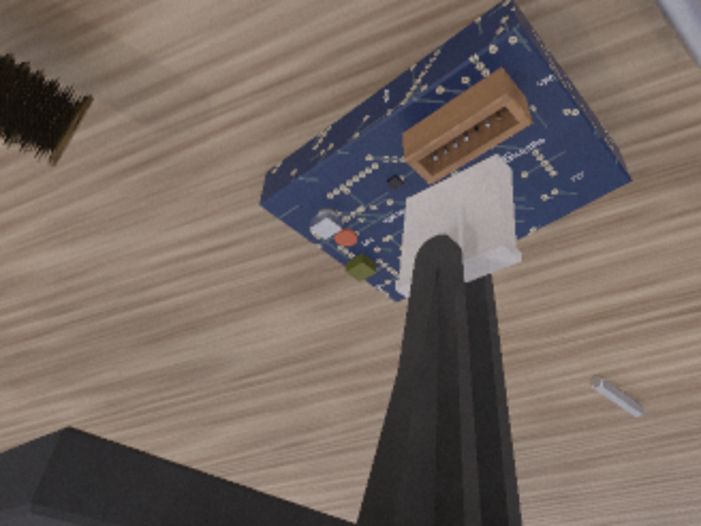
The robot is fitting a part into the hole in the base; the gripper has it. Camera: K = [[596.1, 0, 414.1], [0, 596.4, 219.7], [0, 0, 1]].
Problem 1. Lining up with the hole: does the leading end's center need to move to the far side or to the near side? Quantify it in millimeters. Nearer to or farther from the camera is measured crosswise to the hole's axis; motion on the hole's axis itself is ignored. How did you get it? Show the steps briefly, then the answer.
Leading end at (457,183), hole at (467,142)
Gap along the axis ≈ 11.9 mm
Pushed straight in, it lands at (452,149)
Its miss has a component of 4.6 px to the far side
Scale that way ≈ 3.41 px/mm
Offset = 4.6 / 3.41 = 1.3 mm
=> near side, 1.3 mm

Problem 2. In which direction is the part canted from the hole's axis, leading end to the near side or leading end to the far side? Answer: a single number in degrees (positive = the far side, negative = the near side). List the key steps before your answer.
Leading end at (457,183)
10 mm back along its center line: (456,218)
If it were straight, that would be at (460,216)
The difference has a component of 2.5 px to the far side
At about 3.41 px/mm, that's 2.5 / 3.41 = 0.7 mm
Its back end leans asin(0.7 / 10) = 4° that way, so its leading end points to the near side
=> -4

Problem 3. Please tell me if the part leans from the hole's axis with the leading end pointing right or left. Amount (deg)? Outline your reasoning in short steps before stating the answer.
Leading end at (457,183)
10 mm back along its center line: (456,218)
If it were straight, that would be at (460,216)
The difference has a component of 4.8 px left
At about 4.86 px/mm, that's 4.8 / 4.86 = 1.0 mm
Its back end leans asin(1.0 / 10) = 6° that way, so its leading end points right
=> right, 6°

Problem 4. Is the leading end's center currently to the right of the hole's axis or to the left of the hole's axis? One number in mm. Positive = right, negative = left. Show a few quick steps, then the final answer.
Leading end at (457,183), hole at (467,142)
Gap along the axis ≈ 11.9 mm
Pushed straight in, it lands at (452,149)
Its miss has a component of 14.9 px left
Scale that way ≈ 4.35 px/mm
Offset = 14.9 / 4.35 = 3.4 mm
=> -3.4

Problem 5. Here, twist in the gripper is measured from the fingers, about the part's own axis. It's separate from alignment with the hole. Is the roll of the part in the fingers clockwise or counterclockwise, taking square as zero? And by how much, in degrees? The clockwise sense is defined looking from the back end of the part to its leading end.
0°

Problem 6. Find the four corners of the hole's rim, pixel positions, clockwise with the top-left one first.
(417,161), (505,105), (519,123), (432,176)
